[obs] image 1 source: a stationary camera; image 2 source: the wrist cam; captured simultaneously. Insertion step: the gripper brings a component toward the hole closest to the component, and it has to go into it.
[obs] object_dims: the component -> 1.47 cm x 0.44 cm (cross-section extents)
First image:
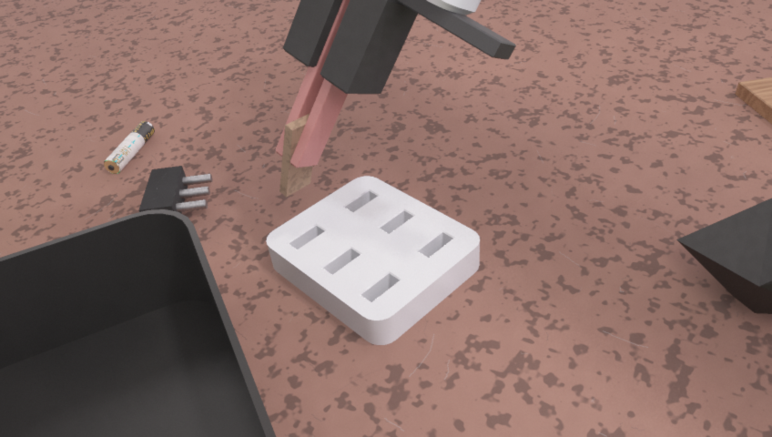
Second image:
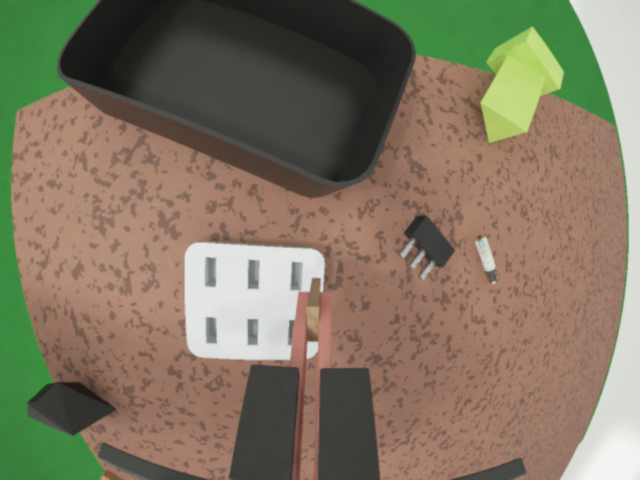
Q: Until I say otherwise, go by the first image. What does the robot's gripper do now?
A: Swing the component's tail end 13.2° to the left and 9.2° further from the camera, pivoting on its tip. Twist it 3.8° clockwise, as seen from its tail end. Shift the component 7 mm nearer to the camera. Then push it straight in.
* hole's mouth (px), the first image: x=306, y=236
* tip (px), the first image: x=295, y=187
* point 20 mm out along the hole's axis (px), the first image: x=299, y=203
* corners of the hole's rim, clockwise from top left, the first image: x=288, y=242, x=316, y=224, x=325, y=230, x=297, y=248
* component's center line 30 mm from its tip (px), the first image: x=300, y=135
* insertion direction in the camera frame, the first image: [0.08, 0.77, 0.64]
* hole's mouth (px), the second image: x=296, y=276
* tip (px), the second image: x=316, y=291
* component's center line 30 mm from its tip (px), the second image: x=313, y=316
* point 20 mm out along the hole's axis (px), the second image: x=303, y=283
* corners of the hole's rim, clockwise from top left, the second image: x=292, y=261, x=303, y=262, x=301, y=290, x=290, y=290
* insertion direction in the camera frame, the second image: [-0.27, -0.04, 0.96]
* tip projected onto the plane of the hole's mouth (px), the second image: x=306, y=282
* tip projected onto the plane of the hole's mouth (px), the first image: x=303, y=227
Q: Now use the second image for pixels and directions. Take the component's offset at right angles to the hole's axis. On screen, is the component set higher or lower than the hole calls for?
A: lower
